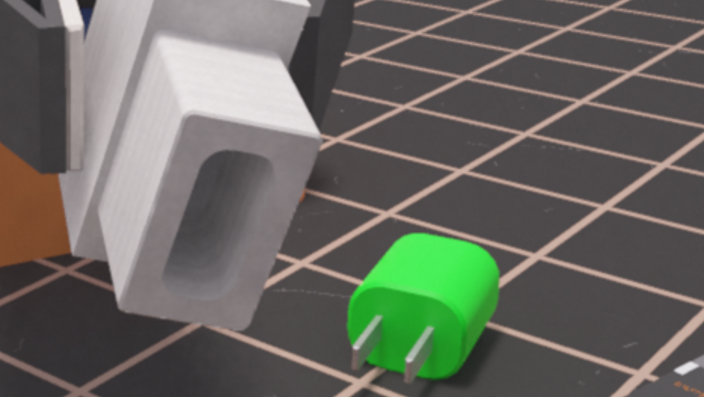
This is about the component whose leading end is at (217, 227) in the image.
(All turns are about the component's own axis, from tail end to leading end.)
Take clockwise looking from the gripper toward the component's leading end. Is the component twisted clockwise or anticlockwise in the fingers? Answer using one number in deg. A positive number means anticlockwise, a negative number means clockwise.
15
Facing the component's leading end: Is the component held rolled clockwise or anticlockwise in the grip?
Clockwise
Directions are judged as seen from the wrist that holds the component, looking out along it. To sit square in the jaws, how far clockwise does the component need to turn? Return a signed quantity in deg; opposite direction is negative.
15
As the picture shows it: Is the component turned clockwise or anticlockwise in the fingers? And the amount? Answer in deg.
15° clockwise
